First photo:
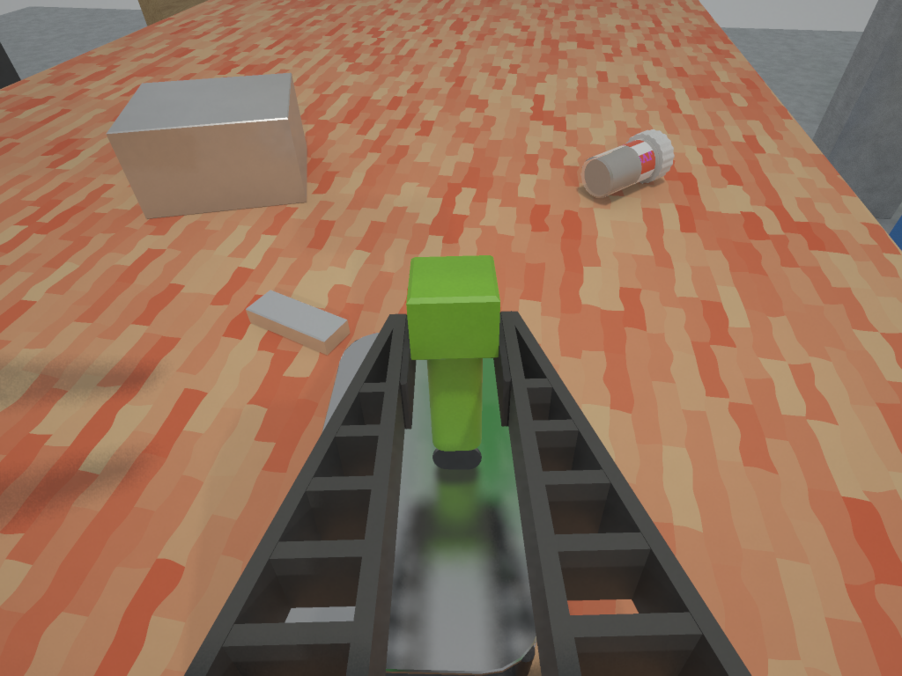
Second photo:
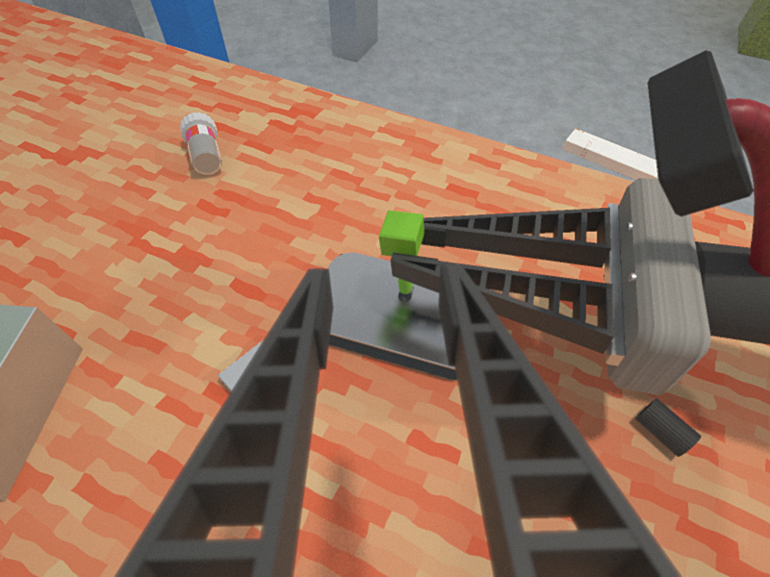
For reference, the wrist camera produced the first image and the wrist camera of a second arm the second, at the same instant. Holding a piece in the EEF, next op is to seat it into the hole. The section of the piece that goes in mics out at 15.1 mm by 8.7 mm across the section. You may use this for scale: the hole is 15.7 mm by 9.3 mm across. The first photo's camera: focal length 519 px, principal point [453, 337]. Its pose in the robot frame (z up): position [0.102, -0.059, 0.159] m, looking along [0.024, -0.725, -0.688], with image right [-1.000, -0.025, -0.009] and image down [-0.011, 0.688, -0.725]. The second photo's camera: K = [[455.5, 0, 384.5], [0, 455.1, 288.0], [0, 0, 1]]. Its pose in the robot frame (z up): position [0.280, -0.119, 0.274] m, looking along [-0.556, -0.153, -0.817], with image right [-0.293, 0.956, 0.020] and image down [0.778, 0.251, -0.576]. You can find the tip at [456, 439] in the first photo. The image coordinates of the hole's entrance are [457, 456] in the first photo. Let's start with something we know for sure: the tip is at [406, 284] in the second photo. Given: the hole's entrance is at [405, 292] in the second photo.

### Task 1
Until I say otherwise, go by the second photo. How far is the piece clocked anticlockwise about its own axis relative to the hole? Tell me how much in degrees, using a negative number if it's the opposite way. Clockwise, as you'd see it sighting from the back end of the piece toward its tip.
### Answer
+2.4

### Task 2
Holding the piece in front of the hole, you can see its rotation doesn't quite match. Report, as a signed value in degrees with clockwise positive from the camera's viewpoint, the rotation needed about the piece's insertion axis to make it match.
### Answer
+2.4 degrees

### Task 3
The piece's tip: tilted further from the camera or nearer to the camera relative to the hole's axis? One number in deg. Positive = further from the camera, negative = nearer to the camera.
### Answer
-0.3

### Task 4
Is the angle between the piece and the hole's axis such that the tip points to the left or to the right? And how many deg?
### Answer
Right, 6.5 deg
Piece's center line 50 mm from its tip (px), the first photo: [453, 303]
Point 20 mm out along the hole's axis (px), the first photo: [456, 417]
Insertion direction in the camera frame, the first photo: [0.01, 0.73, 0.69]
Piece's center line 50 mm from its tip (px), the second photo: [401, 233]
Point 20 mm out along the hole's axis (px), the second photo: [407, 274]
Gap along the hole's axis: 9 mm
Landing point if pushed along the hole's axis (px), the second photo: [405, 292]
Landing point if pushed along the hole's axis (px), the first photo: [457, 456]

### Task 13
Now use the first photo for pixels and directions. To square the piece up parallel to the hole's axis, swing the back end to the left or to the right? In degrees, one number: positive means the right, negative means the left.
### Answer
+0.7
